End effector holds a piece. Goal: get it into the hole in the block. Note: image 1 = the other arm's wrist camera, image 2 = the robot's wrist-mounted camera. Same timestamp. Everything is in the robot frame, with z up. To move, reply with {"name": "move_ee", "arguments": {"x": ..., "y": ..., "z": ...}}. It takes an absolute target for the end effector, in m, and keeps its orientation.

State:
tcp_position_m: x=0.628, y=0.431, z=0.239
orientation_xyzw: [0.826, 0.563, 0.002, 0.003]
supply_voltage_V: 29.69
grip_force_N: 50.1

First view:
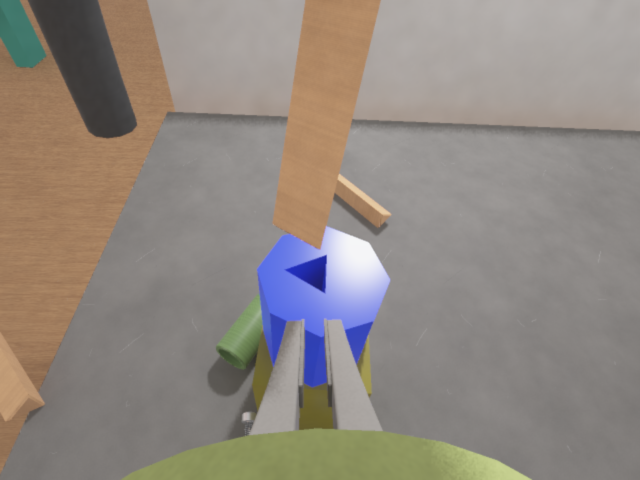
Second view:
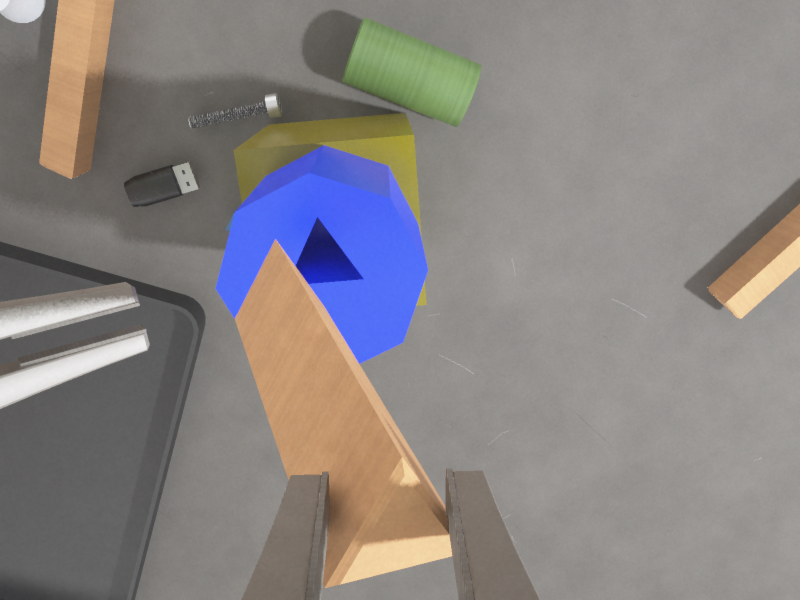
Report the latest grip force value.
50.1 N
